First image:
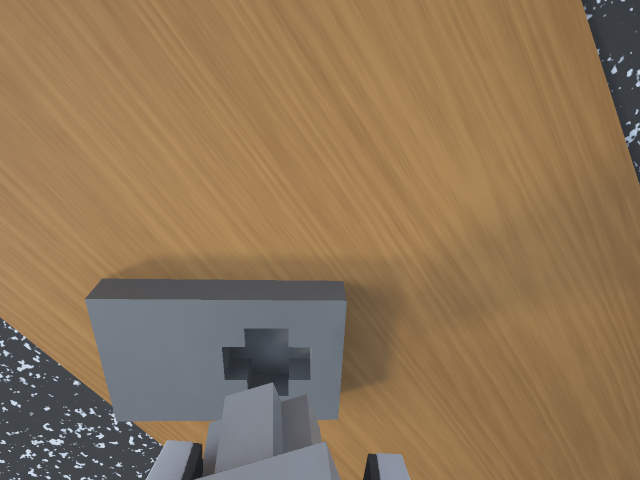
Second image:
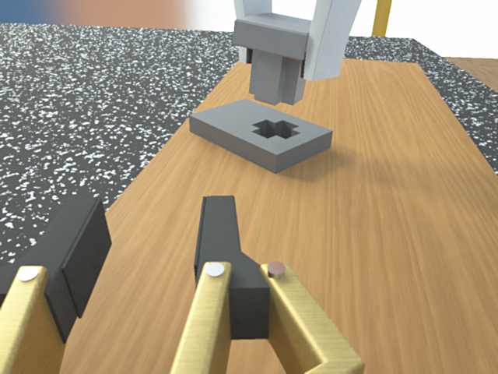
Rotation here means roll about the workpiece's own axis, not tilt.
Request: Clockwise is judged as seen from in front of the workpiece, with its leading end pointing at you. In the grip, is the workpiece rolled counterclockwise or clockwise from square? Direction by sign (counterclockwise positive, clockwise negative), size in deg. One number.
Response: -21
